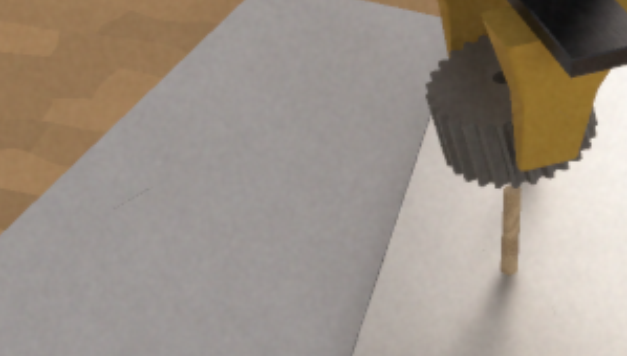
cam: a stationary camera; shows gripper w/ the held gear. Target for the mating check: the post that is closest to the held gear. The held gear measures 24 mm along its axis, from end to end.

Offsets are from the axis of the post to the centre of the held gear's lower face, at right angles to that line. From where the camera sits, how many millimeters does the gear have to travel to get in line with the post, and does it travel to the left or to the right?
1 mm, to the left
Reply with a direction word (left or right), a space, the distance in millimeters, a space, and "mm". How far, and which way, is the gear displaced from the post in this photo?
right 1 mm
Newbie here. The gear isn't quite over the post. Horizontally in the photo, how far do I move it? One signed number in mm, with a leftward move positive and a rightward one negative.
+1 mm
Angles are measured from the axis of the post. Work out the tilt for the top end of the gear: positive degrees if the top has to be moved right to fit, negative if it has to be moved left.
+14°
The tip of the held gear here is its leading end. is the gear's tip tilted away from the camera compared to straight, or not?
yes
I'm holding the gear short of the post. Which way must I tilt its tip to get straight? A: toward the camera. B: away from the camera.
A
